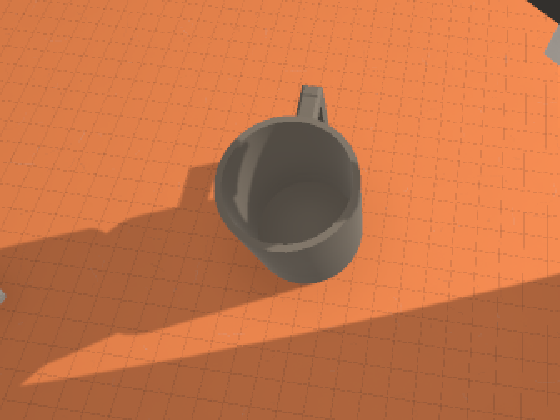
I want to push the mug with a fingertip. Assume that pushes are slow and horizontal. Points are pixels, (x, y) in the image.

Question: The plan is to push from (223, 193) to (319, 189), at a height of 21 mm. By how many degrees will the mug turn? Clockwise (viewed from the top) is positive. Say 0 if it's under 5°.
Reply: 47
